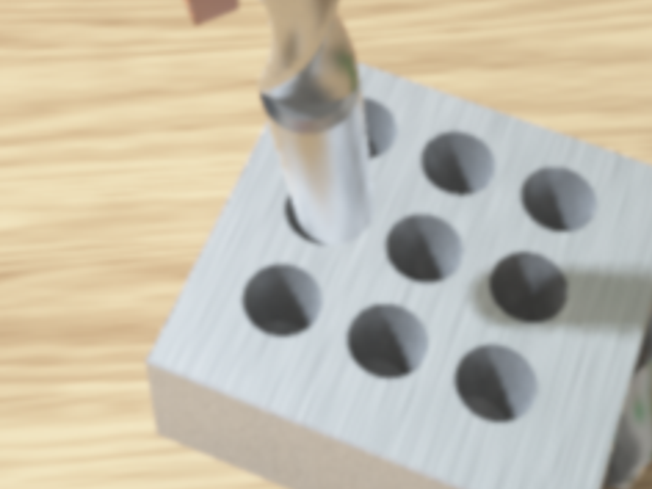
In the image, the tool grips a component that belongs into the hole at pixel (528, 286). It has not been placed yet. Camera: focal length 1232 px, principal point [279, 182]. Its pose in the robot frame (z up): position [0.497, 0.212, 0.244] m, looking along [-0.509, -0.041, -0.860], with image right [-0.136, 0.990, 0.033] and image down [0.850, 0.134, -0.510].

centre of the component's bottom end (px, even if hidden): [336, 209]
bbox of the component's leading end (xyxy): [305, 179, 367, 239]
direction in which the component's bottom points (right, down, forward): [0.11, 0.33, 0.94]
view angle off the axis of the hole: 28.9°
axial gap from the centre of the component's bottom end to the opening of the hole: 45 mm
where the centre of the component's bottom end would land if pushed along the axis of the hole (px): [318, 332]
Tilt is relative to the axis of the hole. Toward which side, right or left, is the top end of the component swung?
left
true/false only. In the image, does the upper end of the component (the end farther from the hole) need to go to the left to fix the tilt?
false
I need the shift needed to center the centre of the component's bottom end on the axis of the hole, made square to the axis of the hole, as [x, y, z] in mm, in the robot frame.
[-14.9, 37.5, 0.0]
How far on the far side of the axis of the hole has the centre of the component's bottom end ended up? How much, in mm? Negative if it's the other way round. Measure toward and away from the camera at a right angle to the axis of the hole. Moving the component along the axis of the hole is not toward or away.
-22
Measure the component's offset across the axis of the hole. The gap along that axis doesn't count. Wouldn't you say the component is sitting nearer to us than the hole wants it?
Yes
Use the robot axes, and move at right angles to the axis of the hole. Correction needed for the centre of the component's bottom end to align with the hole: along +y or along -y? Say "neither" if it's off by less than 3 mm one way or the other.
+y
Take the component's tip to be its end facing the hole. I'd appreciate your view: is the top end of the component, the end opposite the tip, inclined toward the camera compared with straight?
Yes
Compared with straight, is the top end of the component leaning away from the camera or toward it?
Toward
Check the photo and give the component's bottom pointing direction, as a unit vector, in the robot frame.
[-0.21, 0.11, -0.97]
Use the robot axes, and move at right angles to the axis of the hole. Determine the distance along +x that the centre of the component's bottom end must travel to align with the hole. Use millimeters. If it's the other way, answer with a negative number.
-15
